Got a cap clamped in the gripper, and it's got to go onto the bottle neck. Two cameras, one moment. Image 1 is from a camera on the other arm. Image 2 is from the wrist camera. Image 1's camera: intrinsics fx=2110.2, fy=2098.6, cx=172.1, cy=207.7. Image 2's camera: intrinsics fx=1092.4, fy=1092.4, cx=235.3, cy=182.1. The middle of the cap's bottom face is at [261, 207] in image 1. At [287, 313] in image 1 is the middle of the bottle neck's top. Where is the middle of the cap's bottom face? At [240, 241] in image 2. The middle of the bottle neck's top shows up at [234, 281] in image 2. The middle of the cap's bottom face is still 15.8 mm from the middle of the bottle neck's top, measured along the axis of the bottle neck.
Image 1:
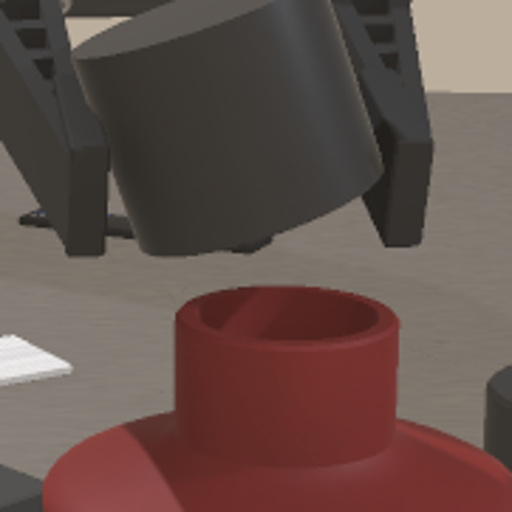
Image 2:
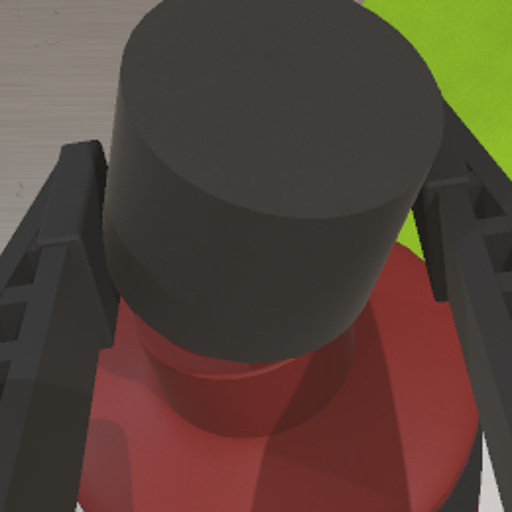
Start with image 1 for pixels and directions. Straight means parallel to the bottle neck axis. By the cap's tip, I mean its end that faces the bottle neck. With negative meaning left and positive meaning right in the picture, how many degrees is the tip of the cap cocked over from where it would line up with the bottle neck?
19.3°

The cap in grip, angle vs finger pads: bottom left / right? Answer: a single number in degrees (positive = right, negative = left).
+19.1

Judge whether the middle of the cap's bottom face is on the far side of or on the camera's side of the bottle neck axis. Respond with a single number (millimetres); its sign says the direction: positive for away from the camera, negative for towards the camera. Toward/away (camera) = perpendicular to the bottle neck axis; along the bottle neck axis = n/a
+4.2

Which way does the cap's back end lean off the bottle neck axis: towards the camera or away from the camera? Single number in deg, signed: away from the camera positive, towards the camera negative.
-1.1
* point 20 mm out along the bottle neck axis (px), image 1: [290, 187]
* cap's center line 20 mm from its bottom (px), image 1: [220, 86]
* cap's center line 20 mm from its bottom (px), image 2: [266, 151]
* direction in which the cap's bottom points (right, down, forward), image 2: [-0.17, 0.62, 0.76]
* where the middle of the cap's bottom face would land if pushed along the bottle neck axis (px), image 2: [257, 304]
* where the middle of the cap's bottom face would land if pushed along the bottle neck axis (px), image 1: [259, 305]
